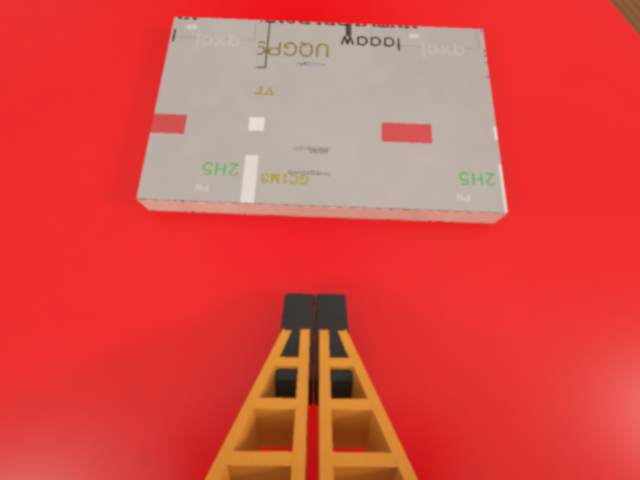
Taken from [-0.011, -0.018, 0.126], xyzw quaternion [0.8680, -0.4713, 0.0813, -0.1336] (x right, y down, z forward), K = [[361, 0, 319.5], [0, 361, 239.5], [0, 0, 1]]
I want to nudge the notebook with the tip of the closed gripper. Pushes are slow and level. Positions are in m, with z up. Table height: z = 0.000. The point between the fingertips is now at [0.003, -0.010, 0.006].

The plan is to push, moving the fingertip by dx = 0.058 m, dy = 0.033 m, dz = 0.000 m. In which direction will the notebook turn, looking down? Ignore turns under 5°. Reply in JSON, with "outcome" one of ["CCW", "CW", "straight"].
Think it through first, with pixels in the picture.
The push goes from [315, 306] to [326, 132].
In the picture, it goes mostly up.
The center of mass is at [325, 115].
The push's line passes through the center of mass.
Pushing up, through the center of mass, slides it with almost no turn.
Answer: {"outcome": "straight"}
